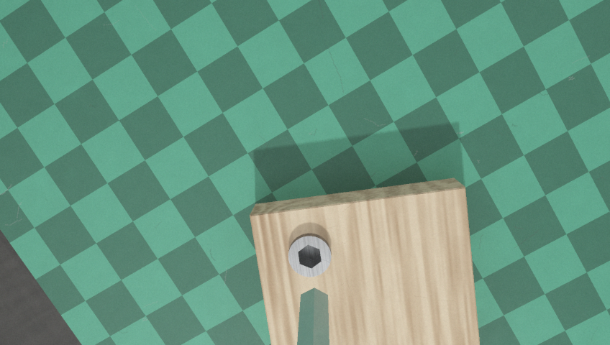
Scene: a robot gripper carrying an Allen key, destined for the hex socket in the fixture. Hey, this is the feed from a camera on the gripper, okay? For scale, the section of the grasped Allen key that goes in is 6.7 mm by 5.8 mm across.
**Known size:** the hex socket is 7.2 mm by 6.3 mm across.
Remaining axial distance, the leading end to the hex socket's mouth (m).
0.0393 m

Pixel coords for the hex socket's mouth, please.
[309, 256]

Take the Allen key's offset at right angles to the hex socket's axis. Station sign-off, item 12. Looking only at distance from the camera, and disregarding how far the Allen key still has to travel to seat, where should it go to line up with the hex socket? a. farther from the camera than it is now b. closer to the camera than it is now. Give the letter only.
a

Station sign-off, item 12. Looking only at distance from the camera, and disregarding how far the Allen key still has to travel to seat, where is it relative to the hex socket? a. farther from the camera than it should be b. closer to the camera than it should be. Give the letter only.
b

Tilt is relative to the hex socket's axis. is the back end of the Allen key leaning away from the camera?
yes

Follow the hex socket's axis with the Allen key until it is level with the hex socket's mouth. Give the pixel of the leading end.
[316, 243]

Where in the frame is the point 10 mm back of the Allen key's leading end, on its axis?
[313, 326]

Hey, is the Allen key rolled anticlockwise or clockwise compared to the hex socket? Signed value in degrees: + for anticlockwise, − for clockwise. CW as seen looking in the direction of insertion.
-8

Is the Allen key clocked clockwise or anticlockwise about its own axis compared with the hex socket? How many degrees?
Clockwise, 8 deg

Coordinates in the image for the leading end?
[314, 300]

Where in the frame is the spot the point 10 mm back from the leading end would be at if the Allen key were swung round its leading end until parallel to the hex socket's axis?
[313, 322]

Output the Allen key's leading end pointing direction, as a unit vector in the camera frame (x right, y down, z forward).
[0.03, -0.28, 0.96]
